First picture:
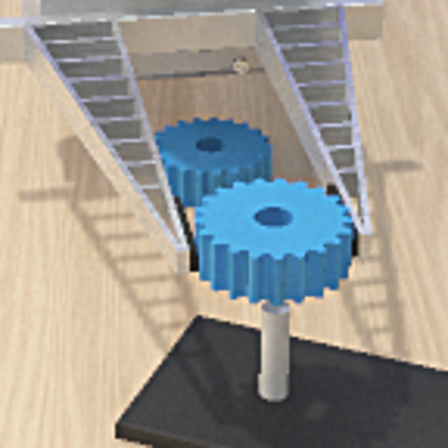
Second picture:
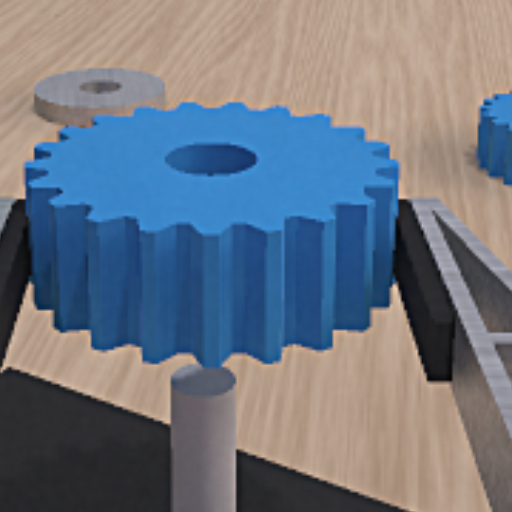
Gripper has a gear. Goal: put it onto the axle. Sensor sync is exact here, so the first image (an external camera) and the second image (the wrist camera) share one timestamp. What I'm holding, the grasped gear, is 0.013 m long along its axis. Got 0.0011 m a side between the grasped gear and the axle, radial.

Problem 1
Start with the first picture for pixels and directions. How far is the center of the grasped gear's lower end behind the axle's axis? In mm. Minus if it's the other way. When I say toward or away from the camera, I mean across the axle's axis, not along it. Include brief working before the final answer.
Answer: The first picture: leading end at [272, 263], axle at [276, 306]
The second picture: leading end at [212, 275], axle at [203, 379]
Let g be the gap along the axis, d the offset away from the first picture's camera, and s the offset to the right in the first picture
s ≈ -1.0 mm
In the first picture it looks 10.3 mm out along the axis: 0.83 g + 0.55 d = 10.3
In the second picture it looks 10.3 mm out along the axis: 0.86 g - 0.5 d + 0.12 s = 10.3
Solving: g = 12.3 mm, d = 0.2 mm
So: 0.2

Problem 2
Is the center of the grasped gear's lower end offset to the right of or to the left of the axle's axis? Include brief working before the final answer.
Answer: Leading end at [272, 263], axle at [276, 306]
Gap along the axis ≈ 12.2 mm
Pushed straight on, it lands at [271, 306]
Its miss has a component of 4.3 px to the left
Scale that way ≈ 4.17 px/mm
Offset = 4.3 / 4.17 = 1.0 mm
So: Left
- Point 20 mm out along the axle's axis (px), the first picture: [277, 235]
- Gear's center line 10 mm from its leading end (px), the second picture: [211, 183]
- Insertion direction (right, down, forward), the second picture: [0.01, 0.96, 0.27]
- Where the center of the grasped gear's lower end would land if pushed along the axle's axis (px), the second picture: [212, 381]
